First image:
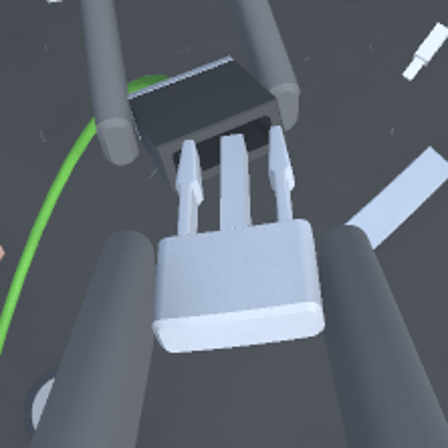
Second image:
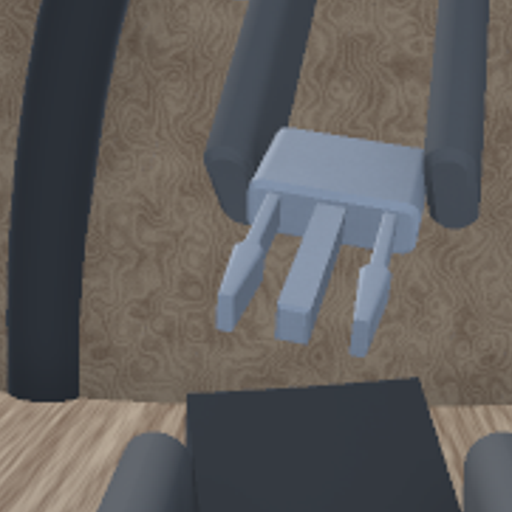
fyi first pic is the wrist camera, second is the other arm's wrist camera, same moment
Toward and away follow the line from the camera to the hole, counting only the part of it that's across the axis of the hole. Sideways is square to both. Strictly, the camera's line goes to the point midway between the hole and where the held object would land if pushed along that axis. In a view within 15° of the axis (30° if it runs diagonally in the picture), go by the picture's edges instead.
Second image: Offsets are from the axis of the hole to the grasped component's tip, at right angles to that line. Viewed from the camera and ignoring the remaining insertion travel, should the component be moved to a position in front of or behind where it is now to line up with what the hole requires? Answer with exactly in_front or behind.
behind
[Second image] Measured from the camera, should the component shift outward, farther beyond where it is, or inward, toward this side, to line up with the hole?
Outward
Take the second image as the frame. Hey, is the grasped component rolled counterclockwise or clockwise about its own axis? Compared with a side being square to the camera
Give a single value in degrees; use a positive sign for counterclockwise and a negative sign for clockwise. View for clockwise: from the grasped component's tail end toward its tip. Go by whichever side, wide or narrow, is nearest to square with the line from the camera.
-12
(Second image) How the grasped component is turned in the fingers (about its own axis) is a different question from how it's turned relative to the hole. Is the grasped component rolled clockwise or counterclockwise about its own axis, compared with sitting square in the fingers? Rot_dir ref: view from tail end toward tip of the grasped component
Counterclockwise
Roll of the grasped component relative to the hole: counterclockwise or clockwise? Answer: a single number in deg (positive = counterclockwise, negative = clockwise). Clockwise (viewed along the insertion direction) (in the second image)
-1
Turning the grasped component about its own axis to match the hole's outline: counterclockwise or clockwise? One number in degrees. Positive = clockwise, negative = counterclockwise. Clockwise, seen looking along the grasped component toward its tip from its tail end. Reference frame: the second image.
-1
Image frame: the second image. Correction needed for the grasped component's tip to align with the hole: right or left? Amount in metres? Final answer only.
0.0011 m left
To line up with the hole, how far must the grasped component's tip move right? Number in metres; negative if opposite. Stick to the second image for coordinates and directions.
-0.0011
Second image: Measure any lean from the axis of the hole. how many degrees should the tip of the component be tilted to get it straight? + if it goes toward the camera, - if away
-14°
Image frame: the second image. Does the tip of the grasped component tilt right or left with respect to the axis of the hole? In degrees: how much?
20° left
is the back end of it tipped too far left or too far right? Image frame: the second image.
right
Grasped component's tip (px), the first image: (234, 144)
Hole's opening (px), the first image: (224, 147)
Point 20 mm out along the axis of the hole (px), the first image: (261, 192)
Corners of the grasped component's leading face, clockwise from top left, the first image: (182, 140), (280, 125), (285, 147), (189, 162)
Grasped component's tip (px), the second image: (291, 326)
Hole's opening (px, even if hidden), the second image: (300, 414)
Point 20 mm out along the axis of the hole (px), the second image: (276, 295)
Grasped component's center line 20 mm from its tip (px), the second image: (323, 240)
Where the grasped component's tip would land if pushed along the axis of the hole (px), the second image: (304, 386)
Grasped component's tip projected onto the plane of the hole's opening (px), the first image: (217, 125)
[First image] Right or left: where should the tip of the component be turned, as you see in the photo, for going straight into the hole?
left
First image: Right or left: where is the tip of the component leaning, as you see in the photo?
right
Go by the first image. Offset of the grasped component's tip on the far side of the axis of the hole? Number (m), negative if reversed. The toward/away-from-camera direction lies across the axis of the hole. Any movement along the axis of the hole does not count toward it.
-0.0052
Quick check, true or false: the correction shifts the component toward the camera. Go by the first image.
False
